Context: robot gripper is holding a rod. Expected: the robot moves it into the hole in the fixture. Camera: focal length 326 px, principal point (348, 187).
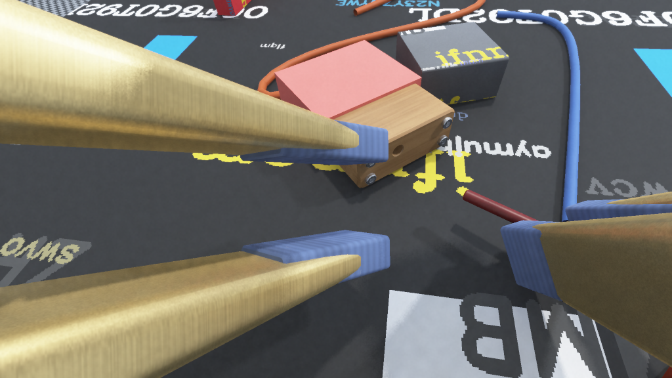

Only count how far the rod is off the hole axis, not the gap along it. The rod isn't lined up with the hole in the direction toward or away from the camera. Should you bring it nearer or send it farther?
Nearer
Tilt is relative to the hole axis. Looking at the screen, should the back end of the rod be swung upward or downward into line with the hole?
downward
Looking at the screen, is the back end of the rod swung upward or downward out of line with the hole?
upward
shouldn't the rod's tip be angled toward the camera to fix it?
no
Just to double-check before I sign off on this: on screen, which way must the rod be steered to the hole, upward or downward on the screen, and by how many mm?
Downward, 4 mm
